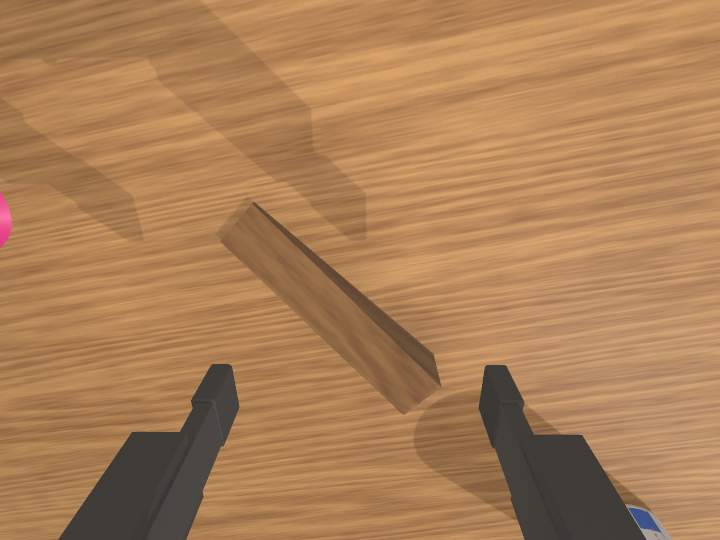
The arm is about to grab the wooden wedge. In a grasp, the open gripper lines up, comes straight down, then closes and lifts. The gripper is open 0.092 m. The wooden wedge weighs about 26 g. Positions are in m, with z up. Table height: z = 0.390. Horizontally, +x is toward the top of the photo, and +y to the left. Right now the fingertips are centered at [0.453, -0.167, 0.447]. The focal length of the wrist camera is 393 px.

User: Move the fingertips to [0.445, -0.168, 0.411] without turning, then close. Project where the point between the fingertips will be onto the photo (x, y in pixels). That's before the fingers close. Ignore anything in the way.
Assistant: [361, 346]

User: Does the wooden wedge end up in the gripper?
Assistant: No.

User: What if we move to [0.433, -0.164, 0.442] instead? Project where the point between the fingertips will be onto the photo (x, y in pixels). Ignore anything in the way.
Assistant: [351, 417]

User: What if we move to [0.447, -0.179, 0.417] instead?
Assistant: [386, 350]
